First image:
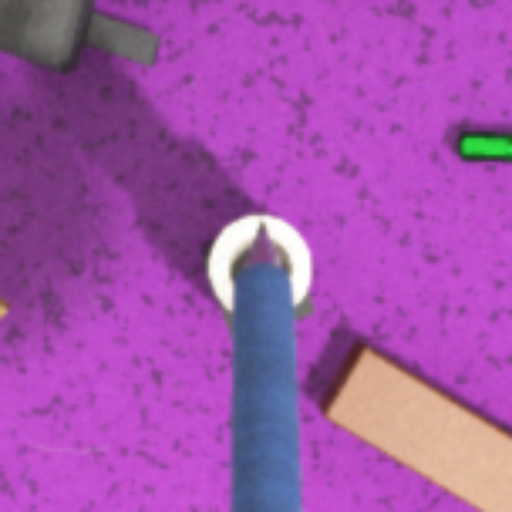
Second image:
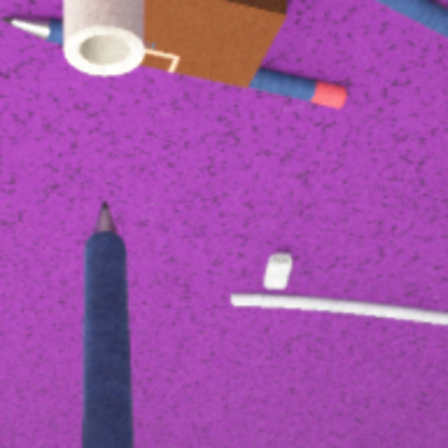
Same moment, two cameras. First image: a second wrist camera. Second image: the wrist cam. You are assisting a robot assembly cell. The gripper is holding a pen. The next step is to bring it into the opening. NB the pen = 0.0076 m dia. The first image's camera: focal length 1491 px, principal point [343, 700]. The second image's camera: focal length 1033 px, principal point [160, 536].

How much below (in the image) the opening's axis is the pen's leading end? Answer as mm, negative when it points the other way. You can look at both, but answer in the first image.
-4.5

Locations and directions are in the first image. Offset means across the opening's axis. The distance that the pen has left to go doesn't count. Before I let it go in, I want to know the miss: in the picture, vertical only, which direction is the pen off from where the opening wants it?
Up

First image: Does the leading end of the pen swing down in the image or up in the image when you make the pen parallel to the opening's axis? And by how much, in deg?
Down, 34°

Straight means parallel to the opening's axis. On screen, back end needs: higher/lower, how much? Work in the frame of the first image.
Higher, 34°

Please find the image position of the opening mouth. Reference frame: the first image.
[260, 268]

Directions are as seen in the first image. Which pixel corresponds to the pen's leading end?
[262, 222]

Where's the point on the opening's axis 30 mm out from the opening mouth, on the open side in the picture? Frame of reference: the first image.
[261, 257]

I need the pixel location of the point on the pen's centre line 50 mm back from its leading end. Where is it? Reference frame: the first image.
[265, 458]

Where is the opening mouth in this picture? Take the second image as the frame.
[104, 51]

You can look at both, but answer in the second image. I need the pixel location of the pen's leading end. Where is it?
[104, 202]

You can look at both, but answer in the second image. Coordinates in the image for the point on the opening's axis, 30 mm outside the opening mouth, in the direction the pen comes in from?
[105, 199]

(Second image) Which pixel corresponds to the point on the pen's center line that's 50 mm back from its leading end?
[107, 365]

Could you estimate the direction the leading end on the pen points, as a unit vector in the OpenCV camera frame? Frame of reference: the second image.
[-0.04, -0.73, 0.68]

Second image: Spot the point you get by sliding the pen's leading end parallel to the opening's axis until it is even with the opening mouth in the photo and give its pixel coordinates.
[103, 66]

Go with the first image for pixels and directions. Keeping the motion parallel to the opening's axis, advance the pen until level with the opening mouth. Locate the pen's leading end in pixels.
[261, 237]

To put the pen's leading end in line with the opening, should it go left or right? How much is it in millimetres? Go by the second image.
Right, 0.2 mm
